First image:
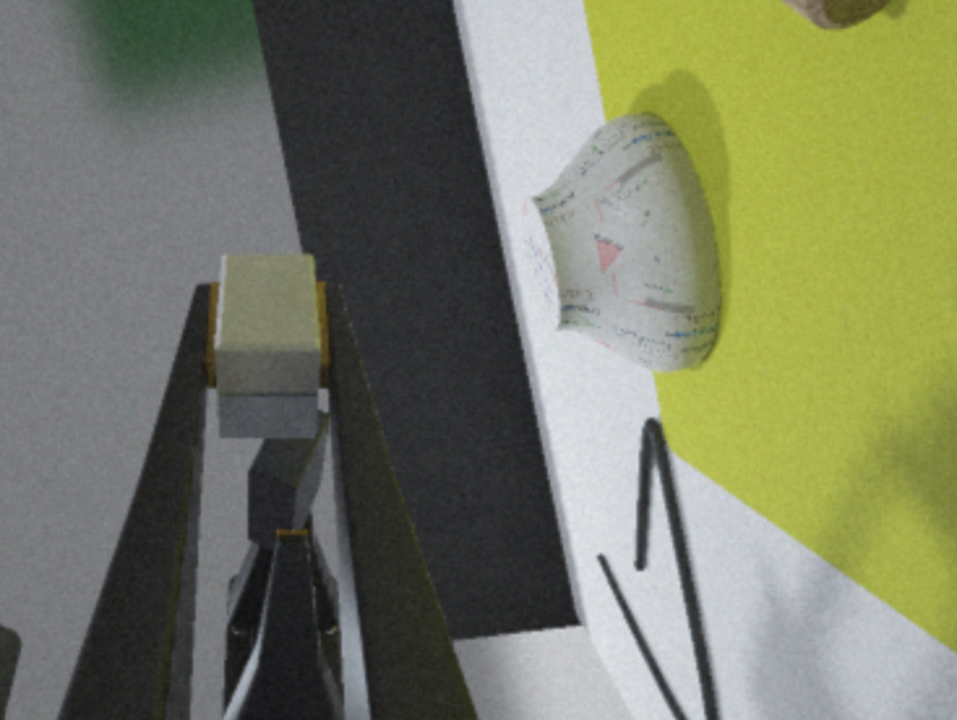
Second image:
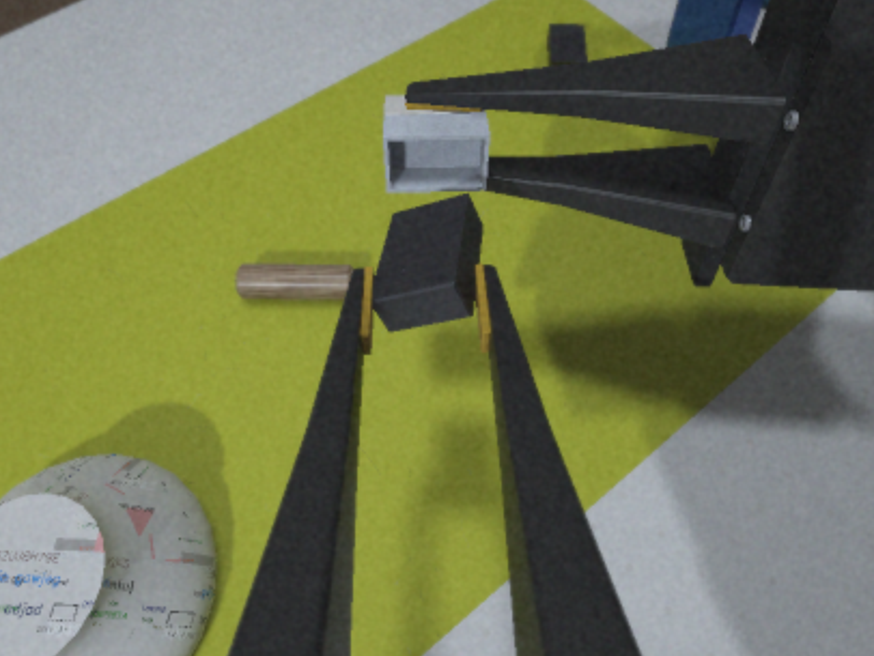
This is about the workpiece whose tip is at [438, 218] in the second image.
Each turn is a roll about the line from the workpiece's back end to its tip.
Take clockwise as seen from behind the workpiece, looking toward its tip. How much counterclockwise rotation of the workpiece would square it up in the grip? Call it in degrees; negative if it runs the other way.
-23

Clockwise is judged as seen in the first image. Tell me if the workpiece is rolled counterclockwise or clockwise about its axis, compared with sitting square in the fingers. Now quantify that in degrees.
clockwise, 23°

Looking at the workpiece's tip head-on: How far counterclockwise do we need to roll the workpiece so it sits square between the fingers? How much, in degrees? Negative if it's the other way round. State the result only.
23

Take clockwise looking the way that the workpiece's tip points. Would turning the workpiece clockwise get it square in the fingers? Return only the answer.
yes
